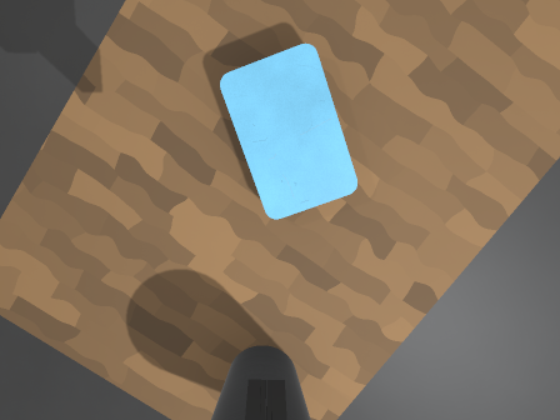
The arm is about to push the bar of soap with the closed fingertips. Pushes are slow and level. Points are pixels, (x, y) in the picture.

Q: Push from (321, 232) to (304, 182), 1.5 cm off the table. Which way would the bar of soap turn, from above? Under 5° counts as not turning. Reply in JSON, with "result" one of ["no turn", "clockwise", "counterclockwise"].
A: {"result": "no turn"}
